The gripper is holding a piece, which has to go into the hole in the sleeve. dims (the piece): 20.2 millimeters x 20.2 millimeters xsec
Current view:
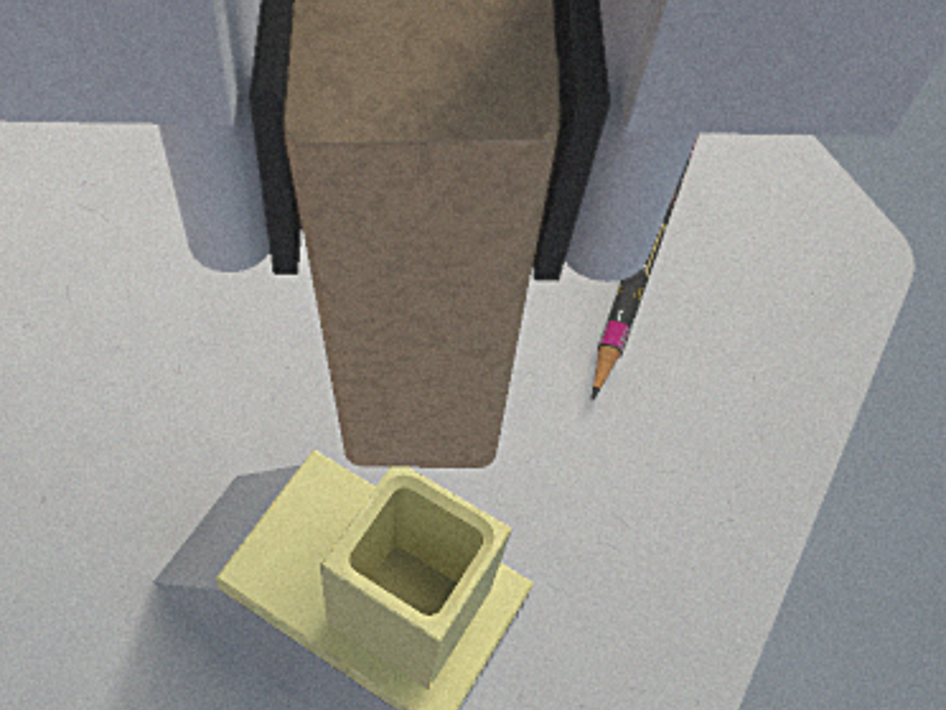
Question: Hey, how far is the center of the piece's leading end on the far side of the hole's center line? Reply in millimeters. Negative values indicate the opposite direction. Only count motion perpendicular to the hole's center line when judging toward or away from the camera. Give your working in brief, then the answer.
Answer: Leading end at (420, 398), hole at (416, 546)
Gap along the axis ≈ 70.7 mm
Pushed straight in, it lands at (403, 570)
Its miss has a component of 25.4 px to the near side
Scale that way ≈ 4.78 px/mm
Offset = 25.4 / 4.78 = 5.3 mm
Answer: -5.3
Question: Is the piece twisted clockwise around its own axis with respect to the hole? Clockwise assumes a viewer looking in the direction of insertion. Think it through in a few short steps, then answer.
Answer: Across its leading end, its midline runs from (346, 397) to (495, 399)
Matched to the hole, that would run from (358, 363) to (485, 435)
So it's rolled about 31° counterclockwise
Answer: No
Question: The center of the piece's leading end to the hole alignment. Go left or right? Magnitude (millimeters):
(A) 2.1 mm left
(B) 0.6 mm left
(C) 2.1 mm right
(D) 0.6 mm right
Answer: C
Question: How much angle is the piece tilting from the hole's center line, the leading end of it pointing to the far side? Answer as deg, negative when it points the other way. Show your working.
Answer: If it were straight, the piece would be seen about 29° from end-on
It's seen about 24° from end-on
Its rear end leans 29 - 24 = 5° to the near side, so its leading end points to the far side
Answer: 5
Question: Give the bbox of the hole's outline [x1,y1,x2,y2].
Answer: [343, 478, 489, 618]
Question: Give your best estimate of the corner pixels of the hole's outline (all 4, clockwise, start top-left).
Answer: (400, 478), (489, 532), (434, 618), (343, 560)
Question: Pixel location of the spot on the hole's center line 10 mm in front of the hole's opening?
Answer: (419, 527)
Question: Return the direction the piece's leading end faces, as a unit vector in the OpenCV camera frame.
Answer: [0.08, 0.40, 0.91]
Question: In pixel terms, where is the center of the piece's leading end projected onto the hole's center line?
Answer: (439, 366)
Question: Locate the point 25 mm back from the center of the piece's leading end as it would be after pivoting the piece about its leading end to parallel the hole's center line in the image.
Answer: (431, 293)
